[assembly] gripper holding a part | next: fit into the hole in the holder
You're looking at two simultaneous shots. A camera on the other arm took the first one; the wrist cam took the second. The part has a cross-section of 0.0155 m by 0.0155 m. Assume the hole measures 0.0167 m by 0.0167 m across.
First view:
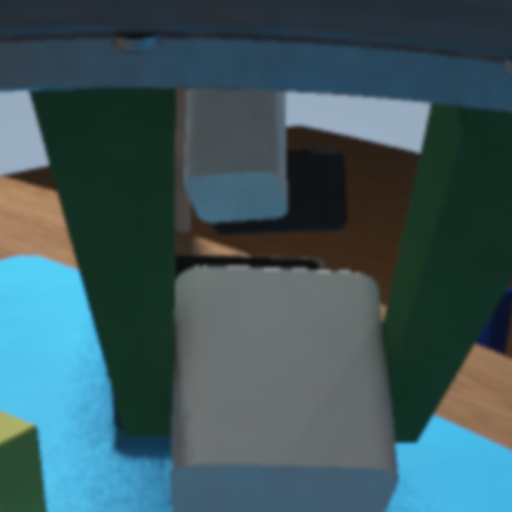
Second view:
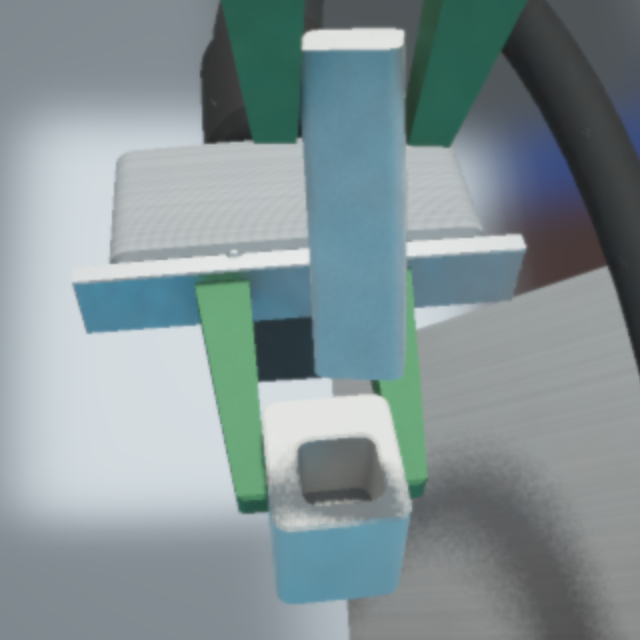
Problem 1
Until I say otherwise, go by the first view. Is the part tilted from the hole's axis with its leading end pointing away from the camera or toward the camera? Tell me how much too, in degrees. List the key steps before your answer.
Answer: Leading end at (236, 197)
20 mm back along its center line: (237, 104)
If it were straight, that would be at (234, 121)
The difference has a component of 18.3 px toward the camera
At about 4.1 px/mm, that's 18.3 / 4.1 = 4.5 mm
Its tail end leans asin(4.5 / 20) = 13° that way, so its leading end points away from the camera
Answer: away, 13 deg
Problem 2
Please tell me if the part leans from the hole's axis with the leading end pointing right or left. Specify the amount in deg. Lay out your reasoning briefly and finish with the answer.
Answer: Leading end at (236, 197)
20 mm back along its center line: (237, 104)
If it were straight, that would be at (234, 121)
The difference has a component of 4.6 px right
At about 5.65 px/mm, that's 4.6 / 5.65 = 0.8 mm
Its tail end leans asin(0.8 / 20) = 2° that way, so its leading end points left
Answer: left, 2 deg
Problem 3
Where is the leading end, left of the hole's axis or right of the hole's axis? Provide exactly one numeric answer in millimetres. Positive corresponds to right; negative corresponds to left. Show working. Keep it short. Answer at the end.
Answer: Leading end at (236, 197), hole at (260, 350)
Gap along the axis ≈ 30.9 mm
Pushed straight in, it lands at (240, 344)
Its miss has a component of 20.6 px left
Scale that way ≈ 6.69 px/mm
Offset = 20.6 / 6.69 = 3.1 mm
Answer: -3.1
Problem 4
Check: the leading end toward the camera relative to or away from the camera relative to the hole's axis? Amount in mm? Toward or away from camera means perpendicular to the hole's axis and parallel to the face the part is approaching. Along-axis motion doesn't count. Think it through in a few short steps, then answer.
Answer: The first view: leading end at (236, 197), hole at (260, 350)
The second view: leading end at (361, 355), hole at (340, 468)
Let g be the gap along the axis, d the offset away from the first view's camera, and s the offset to the right in the first view
s ≈ -3.1 mm
In the first view it looks 26.1 mm out along the axis: 0.82 g - 0.57 d - 0.01 s = 26.1
In the second view it looks 20.1 mm out along the axis: 0.61 g - 0.79 d - 0.07 s = 20.1
Solving: g = 30.9 mm, d = -1.3 mm
Answer: toward, 1.3 mm
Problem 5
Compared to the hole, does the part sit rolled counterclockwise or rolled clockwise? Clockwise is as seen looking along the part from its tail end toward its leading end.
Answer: clockwise
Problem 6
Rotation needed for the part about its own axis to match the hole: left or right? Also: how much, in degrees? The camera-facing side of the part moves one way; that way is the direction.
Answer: right, 14 deg
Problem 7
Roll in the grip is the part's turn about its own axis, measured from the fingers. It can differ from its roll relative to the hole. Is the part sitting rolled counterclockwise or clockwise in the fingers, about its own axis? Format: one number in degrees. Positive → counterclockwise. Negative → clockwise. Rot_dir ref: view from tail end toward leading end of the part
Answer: -10
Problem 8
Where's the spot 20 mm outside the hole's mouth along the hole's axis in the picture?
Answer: (257, 250)
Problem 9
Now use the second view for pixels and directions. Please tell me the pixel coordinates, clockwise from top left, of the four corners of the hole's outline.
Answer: (295, 440), (374, 433), (387, 497), (303, 505)
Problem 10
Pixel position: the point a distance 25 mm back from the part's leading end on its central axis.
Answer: (358, 226)
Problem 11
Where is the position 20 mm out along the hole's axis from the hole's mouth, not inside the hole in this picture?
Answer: (343, 402)
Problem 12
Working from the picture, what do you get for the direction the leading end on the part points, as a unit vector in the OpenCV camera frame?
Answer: [0.07, 0.87, 0.49]
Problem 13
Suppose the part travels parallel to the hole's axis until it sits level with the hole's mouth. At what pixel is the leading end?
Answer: (354, 462)
